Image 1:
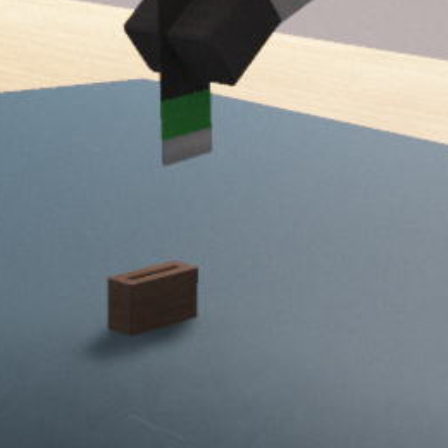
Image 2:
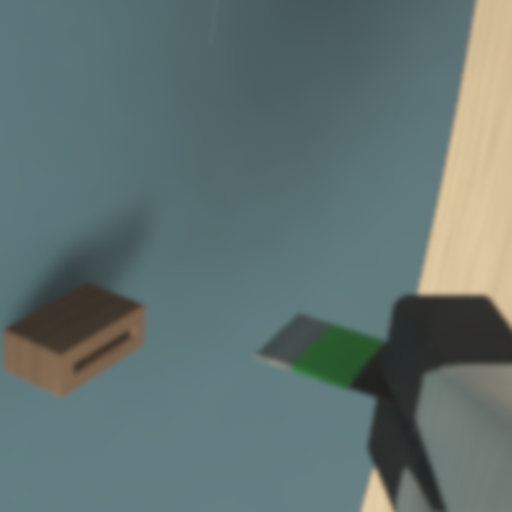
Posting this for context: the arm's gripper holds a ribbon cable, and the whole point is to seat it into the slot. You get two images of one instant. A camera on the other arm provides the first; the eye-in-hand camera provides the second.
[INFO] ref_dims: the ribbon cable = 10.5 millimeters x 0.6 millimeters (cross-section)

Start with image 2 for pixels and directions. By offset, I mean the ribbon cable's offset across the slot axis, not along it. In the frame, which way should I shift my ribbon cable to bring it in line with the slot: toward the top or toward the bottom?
bottom
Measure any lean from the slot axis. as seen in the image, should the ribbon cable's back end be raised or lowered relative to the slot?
it should be lowered.
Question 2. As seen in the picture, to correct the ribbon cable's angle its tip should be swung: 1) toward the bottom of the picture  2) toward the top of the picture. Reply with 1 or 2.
2
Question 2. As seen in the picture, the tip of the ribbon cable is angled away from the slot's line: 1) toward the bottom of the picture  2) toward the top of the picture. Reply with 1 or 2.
1
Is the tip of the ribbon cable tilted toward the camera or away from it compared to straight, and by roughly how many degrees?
Toward the camera, 4°
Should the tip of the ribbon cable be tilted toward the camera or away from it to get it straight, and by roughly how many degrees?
Away from the camera, 4°
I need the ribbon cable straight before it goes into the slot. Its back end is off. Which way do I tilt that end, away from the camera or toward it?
Toward the camera.
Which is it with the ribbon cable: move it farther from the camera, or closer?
Move it farther from the camera, 3.7 mm.
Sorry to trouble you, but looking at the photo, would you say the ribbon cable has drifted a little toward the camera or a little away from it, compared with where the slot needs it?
toward
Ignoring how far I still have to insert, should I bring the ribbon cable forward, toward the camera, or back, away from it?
I should bring it back.
